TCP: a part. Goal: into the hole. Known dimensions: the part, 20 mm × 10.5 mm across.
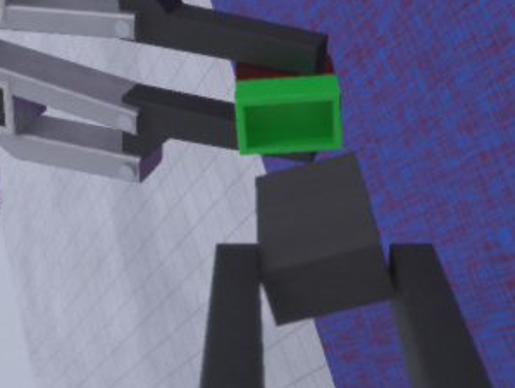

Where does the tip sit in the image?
(311, 187)
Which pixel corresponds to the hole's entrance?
(289, 124)
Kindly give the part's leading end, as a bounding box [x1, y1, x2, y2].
[255, 150, 368, 222]
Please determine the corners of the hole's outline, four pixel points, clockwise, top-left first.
(242, 106), (333, 100), (335, 143), (246, 148)
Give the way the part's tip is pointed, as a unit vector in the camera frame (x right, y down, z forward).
[0.03, -0.28, 0.96]
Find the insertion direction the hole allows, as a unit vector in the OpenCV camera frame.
[0.03, -0.28, 0.96]
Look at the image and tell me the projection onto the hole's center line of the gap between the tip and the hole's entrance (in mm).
27.8
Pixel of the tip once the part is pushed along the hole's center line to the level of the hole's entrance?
(302, 122)
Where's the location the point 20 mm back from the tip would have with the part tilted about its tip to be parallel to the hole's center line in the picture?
(321, 247)
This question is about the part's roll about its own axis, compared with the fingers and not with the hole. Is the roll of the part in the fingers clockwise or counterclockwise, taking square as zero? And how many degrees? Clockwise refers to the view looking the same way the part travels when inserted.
16° counterclockwise
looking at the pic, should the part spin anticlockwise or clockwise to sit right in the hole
clockwise
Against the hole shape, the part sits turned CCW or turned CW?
CCW
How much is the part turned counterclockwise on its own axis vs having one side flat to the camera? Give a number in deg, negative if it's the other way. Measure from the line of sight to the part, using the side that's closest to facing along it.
8
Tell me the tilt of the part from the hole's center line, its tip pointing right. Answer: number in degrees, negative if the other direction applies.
0
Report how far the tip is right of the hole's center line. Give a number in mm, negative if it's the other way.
2.9
